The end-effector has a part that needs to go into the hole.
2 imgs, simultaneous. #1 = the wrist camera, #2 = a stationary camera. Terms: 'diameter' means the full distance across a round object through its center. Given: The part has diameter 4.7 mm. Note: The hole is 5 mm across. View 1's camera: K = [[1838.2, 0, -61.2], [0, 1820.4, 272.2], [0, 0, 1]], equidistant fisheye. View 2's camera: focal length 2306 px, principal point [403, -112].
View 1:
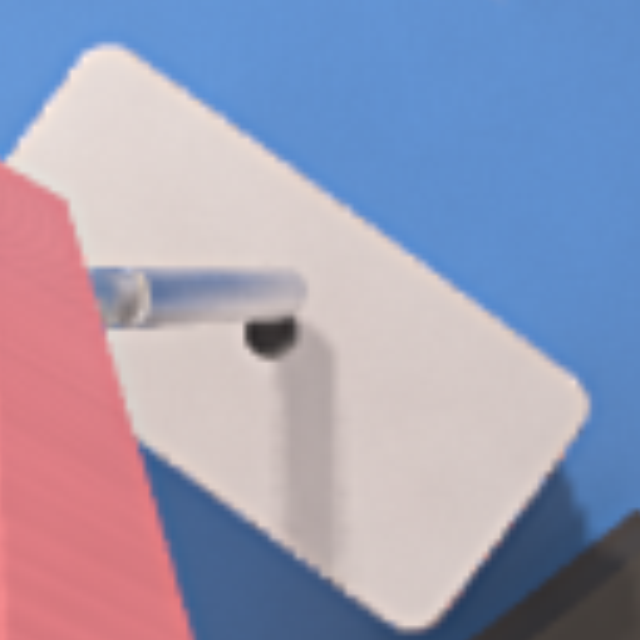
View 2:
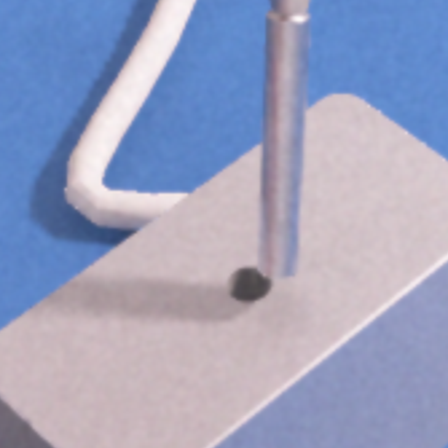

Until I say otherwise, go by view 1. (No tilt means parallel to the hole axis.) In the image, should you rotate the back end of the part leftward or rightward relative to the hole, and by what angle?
Rightward, 27°
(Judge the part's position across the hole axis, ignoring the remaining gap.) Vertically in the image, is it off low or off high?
High
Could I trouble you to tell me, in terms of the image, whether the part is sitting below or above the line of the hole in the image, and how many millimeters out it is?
Above, 3.7 mm
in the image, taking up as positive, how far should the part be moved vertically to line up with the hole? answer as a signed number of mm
-3.7 mm
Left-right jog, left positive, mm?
1.0 mm
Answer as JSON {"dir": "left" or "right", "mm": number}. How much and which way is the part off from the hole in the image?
{"dir": "right", "mm": 1.0}
